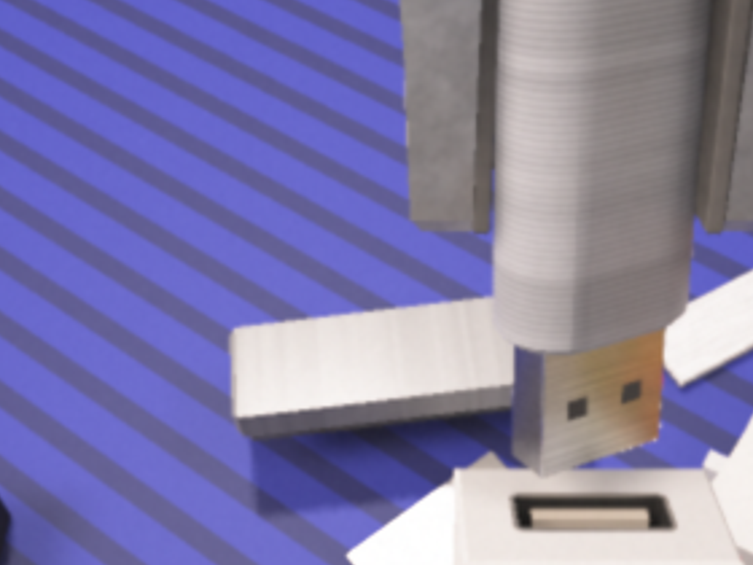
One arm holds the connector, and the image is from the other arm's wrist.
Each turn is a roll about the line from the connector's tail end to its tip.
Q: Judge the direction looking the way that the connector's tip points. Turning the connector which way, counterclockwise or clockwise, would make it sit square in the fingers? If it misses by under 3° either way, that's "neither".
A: clockwise
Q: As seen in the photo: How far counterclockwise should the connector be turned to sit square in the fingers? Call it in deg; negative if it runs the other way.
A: -28
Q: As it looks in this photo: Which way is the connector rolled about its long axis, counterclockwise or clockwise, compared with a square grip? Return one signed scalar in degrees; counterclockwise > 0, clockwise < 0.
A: 28
